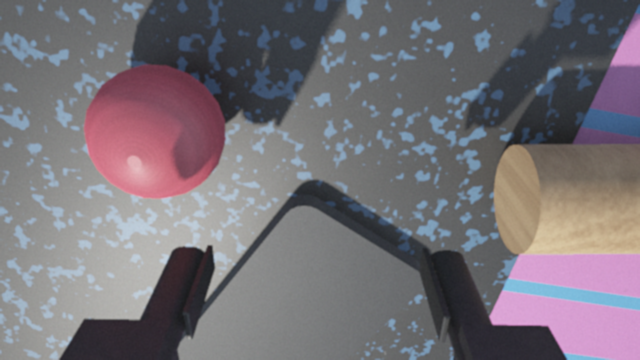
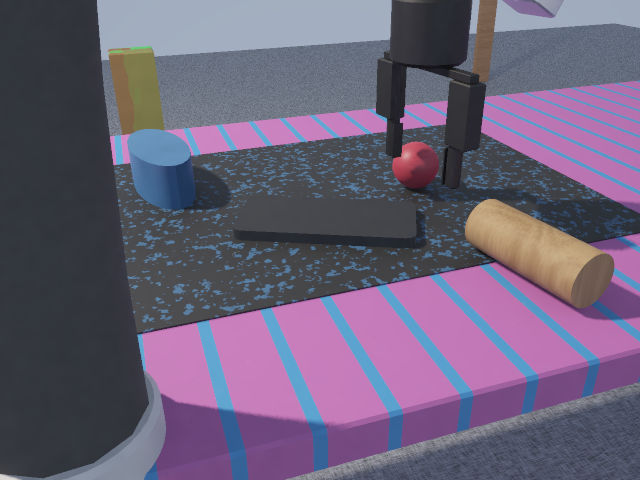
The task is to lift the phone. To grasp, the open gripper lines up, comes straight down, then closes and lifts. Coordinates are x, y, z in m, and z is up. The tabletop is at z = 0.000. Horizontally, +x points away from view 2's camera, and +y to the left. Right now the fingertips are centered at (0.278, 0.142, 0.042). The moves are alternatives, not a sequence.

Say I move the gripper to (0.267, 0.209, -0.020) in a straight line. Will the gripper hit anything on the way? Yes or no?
Yes

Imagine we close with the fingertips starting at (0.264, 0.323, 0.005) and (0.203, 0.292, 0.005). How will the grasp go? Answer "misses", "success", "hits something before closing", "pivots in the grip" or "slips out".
misses
